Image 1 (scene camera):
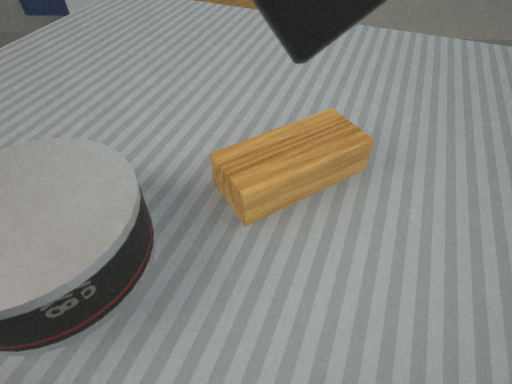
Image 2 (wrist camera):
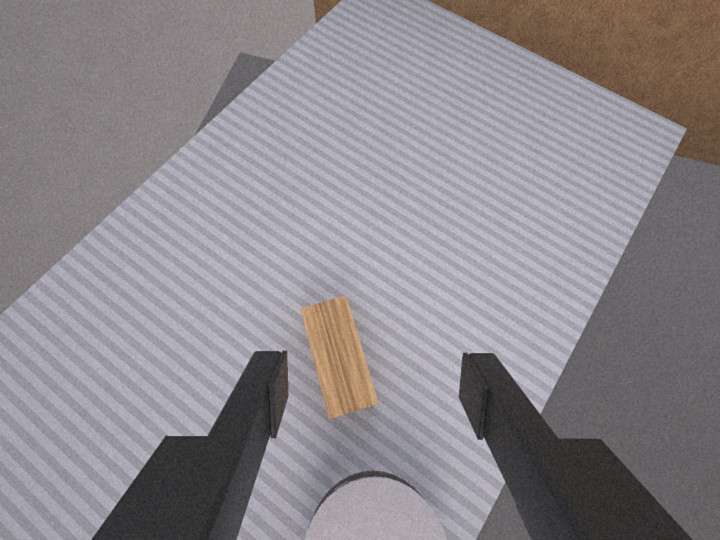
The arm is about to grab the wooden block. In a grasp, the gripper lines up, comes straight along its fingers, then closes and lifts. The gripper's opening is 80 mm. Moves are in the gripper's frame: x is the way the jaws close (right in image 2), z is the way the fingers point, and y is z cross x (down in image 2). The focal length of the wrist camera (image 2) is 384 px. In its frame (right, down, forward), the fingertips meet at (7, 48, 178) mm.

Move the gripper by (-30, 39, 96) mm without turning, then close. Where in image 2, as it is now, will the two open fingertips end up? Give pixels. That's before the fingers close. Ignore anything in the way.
(271, 354) and (380, 355)

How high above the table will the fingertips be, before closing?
10 mm

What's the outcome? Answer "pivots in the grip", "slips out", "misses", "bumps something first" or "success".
success
